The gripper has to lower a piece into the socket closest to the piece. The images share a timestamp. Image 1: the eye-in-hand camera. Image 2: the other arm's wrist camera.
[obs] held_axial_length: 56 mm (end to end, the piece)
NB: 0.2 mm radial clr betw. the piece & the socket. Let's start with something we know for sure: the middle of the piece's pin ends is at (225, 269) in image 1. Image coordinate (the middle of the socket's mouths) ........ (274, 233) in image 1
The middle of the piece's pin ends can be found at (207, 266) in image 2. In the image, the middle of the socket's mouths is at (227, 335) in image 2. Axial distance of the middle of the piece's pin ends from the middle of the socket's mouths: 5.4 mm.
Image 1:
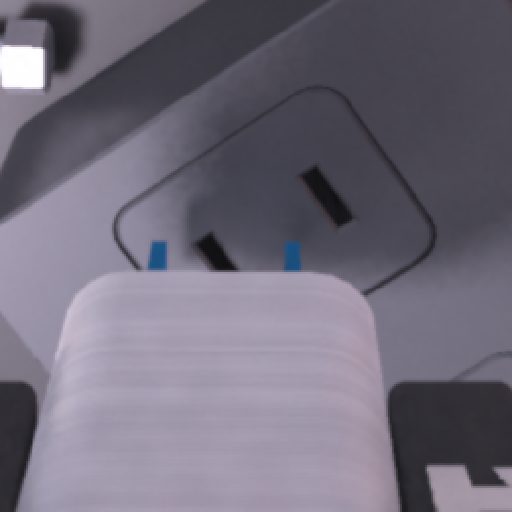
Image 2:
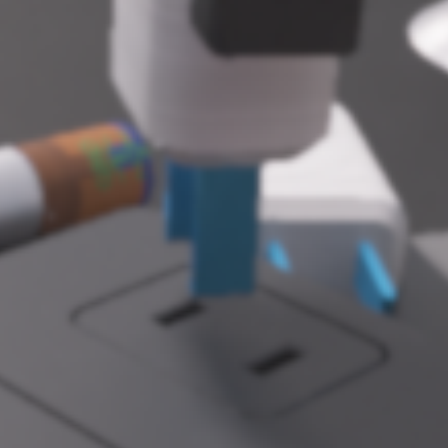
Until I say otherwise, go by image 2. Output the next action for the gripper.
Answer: Twist the piece 35° anticlockwise, as seen from its back end. Shift the piece 2.7 mm to the right and 4.3 mm toward the viewer. Then guide it straight in.
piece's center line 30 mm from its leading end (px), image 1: (216, 443)
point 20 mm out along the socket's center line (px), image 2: (245, 155)
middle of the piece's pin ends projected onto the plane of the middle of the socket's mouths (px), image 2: (203, 312)
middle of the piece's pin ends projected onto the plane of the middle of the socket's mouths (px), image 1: (226, 246)

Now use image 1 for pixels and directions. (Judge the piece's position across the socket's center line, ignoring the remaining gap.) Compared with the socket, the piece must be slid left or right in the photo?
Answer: Right

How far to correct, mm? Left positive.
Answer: -4.9 mm

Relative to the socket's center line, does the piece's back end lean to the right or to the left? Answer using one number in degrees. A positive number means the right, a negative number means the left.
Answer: -1

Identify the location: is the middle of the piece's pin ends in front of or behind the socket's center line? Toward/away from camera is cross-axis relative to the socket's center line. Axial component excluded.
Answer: behind

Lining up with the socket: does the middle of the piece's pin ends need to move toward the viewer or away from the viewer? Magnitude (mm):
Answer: toward, 1.3 mm
